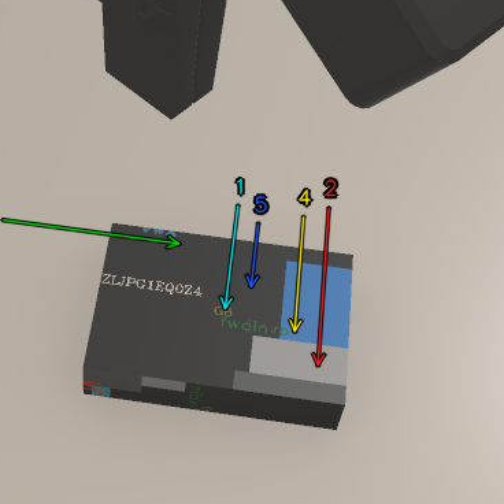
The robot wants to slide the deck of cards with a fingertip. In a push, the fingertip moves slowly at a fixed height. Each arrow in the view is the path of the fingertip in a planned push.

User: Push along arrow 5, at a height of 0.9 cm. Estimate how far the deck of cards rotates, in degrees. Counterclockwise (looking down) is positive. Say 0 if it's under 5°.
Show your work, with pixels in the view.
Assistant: The push goes from (258, 223) to (251, 286).
In the view, it goes mostly down.
The center of mass is at (220, 323).
The push's line passes right of the center of mass.
Pushing down, right of the center of mass, turns it clockwise.
Answer: -17
